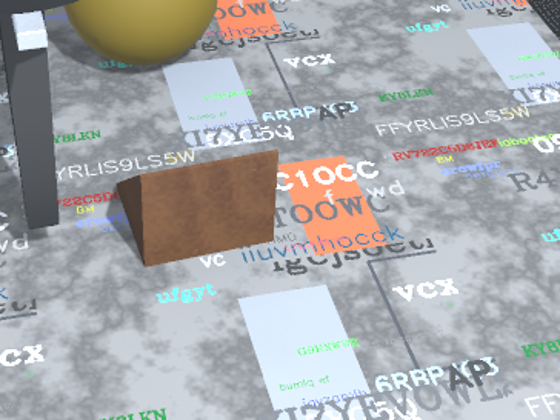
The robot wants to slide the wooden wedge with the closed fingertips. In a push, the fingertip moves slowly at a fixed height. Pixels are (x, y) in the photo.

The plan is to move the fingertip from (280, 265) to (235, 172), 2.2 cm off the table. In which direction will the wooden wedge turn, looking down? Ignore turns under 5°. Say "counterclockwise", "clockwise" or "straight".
counterclockwise
